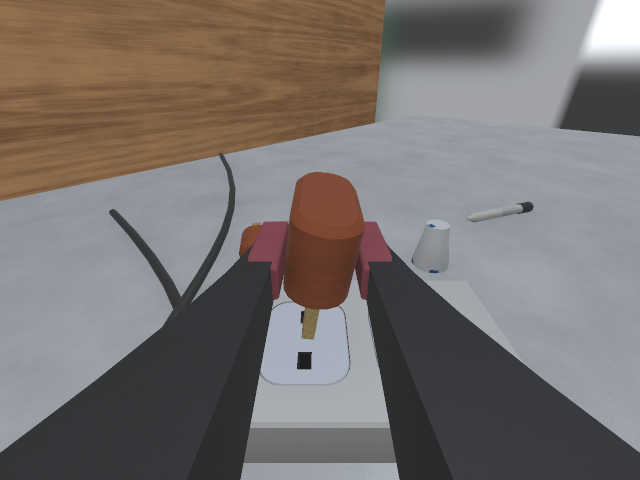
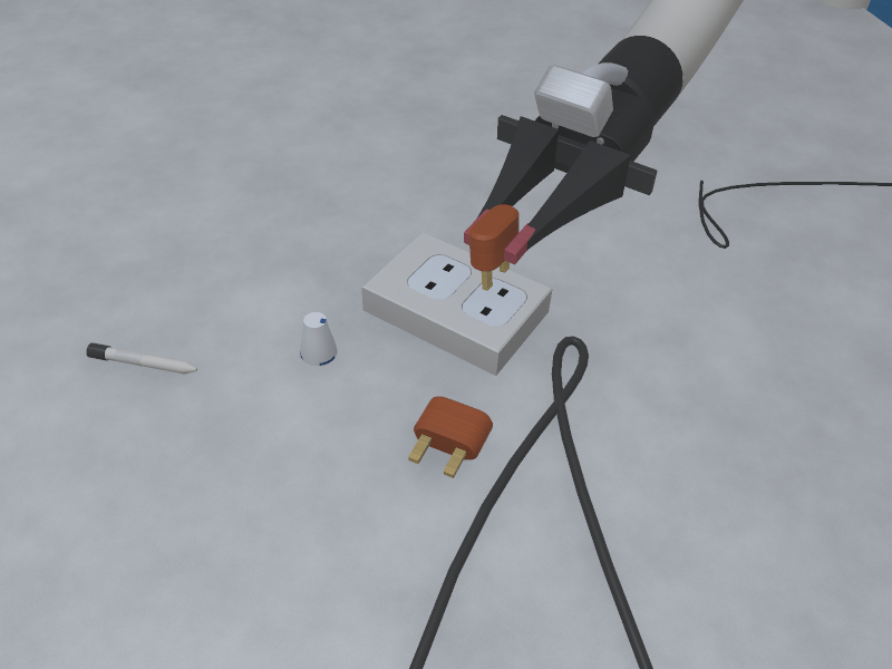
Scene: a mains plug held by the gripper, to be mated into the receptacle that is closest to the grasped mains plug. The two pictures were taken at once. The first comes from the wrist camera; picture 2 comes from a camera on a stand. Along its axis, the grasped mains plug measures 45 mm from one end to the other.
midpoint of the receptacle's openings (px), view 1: (305, 336)
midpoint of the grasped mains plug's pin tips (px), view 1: (308, 308)
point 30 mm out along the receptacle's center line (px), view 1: (303, 276)
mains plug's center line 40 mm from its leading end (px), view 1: (325, 210)
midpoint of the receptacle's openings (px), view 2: (494, 301)
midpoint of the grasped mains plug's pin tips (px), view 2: (496, 279)
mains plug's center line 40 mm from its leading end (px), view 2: (494, 226)
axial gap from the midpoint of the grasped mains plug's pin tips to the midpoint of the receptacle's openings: 17.4 mm
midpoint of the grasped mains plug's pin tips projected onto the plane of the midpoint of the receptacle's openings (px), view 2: (494, 298)
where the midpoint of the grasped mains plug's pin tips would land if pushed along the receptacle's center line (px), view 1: (309, 341)

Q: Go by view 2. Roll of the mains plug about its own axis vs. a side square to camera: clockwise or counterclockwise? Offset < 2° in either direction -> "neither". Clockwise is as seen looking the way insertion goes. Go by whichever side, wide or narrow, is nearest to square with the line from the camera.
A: clockwise

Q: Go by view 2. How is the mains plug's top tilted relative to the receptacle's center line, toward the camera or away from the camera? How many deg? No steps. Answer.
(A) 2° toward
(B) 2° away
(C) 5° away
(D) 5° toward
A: C

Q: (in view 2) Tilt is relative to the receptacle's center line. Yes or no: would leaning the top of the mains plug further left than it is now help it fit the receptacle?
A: no

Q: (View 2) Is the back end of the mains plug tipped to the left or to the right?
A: left

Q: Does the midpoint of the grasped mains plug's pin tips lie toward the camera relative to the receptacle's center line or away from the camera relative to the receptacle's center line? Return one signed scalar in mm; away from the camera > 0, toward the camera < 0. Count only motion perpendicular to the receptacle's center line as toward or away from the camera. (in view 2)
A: 2.8

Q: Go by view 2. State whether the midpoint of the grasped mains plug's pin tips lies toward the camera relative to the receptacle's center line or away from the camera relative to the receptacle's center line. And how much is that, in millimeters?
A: away, 2.8 mm

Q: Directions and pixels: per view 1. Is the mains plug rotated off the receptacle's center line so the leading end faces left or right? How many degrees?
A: left, 8°

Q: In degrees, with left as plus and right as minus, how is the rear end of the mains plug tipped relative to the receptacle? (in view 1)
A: -8°

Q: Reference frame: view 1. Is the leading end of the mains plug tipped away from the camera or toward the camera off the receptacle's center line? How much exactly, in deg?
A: away, 2°

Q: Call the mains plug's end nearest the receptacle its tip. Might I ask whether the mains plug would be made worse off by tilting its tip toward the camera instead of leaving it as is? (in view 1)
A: No
